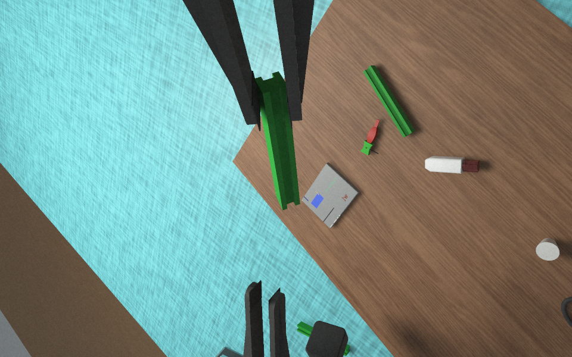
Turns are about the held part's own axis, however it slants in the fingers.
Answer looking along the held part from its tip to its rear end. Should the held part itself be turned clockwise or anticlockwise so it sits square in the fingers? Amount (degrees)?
20.2° anticlockwise
